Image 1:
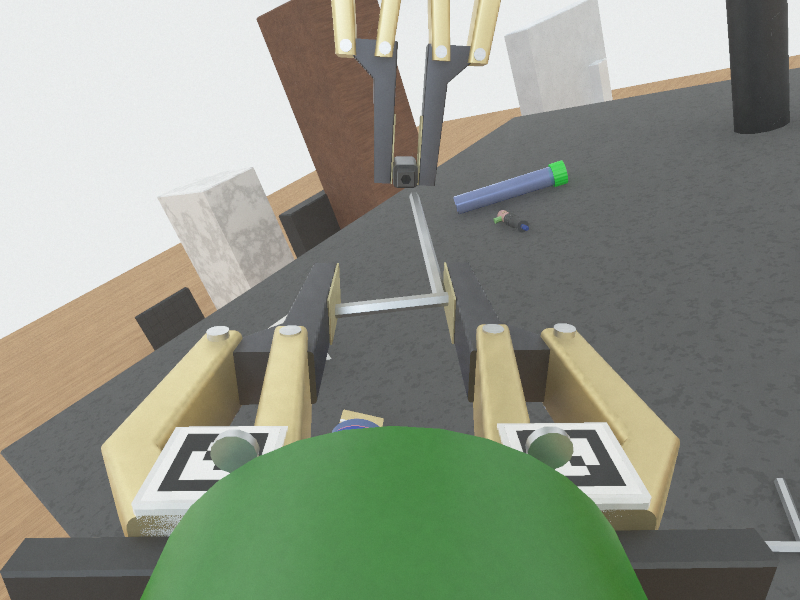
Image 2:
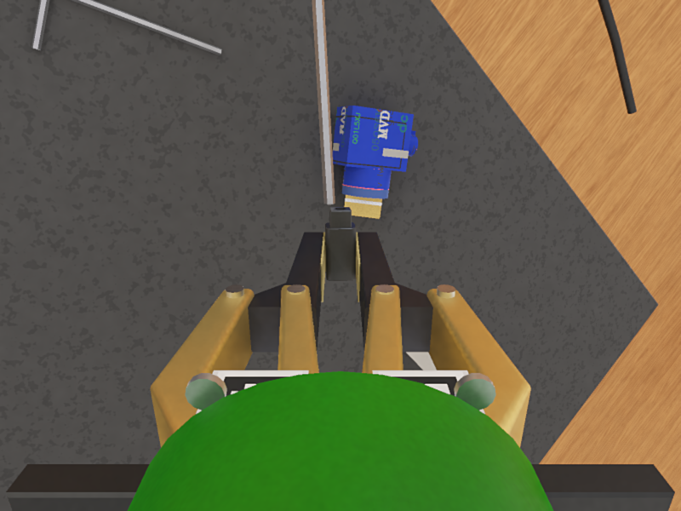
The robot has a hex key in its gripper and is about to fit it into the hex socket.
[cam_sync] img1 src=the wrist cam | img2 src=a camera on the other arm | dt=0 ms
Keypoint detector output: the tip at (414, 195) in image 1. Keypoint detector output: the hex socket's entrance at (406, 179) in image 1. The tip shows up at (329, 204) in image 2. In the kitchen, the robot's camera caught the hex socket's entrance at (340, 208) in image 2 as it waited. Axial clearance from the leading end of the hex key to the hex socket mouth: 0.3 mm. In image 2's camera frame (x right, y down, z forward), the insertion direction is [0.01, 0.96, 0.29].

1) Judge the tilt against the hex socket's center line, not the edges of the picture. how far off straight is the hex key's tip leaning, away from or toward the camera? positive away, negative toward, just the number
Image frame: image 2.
-5°

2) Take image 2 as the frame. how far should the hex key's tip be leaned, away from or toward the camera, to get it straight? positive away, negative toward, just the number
+5°

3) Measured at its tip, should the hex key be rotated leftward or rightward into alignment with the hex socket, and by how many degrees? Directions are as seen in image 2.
Leftward, 3°

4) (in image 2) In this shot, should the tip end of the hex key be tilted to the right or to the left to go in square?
It should be tilted to the left.

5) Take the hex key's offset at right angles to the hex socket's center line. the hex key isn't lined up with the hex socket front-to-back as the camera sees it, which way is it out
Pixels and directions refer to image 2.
back, away from the camera

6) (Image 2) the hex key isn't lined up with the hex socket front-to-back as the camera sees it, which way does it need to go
forward, toward the camera
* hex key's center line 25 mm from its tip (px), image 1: (420, 218)
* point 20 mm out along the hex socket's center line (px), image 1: (407, 191)
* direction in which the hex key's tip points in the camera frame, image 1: [-0.07, -0.50, 0.86]
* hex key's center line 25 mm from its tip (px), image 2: (325, 130)
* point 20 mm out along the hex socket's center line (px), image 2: (339, 147)
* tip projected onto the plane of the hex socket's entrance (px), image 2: (329, 205)
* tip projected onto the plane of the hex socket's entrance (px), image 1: (413, 195)

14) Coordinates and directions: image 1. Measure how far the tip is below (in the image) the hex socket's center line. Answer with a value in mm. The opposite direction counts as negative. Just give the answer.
6.6

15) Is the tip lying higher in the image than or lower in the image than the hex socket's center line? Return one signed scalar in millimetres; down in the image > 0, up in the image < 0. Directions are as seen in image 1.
6.6
